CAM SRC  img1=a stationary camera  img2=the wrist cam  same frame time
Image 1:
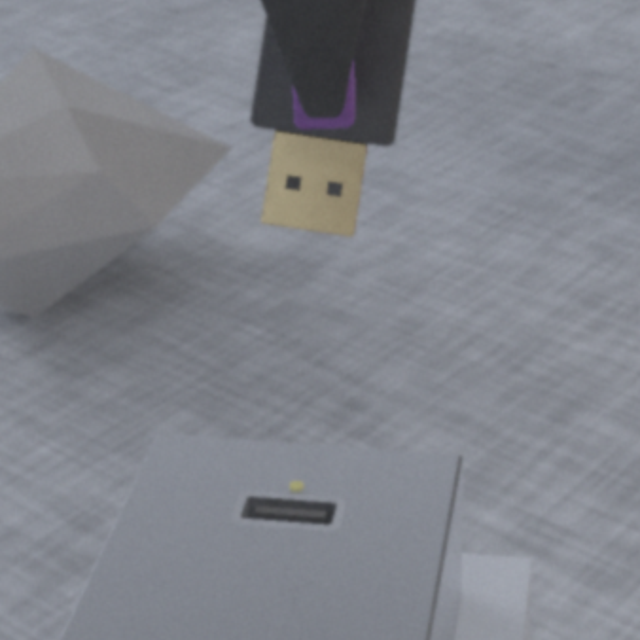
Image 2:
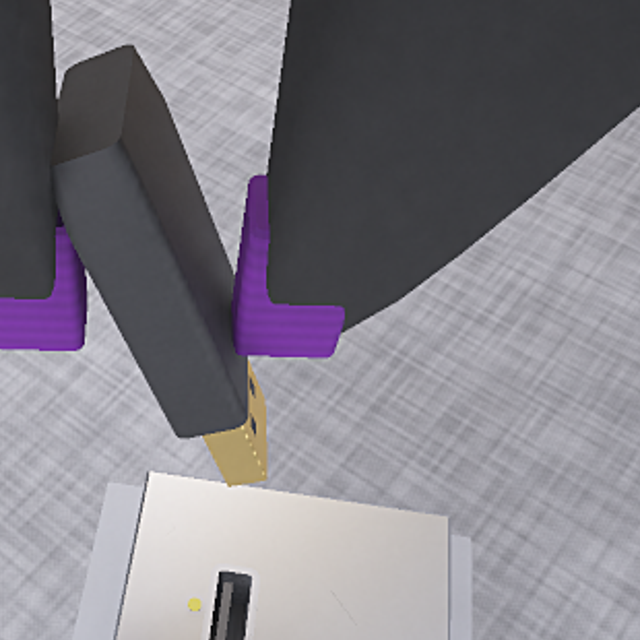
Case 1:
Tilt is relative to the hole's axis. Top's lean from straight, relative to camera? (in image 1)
21° away from the camera.

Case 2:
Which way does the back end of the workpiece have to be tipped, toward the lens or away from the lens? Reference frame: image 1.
Toward the lens

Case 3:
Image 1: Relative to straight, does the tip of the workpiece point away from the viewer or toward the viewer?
toward

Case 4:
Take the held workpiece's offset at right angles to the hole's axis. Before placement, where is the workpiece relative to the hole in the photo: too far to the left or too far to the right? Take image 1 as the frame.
It's too far to the right.

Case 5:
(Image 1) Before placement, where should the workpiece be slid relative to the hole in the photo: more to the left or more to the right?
It should be slid more to the left.

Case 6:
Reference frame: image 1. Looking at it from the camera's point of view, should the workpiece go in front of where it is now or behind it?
front

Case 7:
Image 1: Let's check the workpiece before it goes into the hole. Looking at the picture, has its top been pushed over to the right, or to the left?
Right

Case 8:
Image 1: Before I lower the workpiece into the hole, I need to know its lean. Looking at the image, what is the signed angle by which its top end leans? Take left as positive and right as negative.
-10°

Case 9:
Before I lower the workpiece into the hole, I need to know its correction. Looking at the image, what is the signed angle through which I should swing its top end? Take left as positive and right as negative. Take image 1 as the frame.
10°
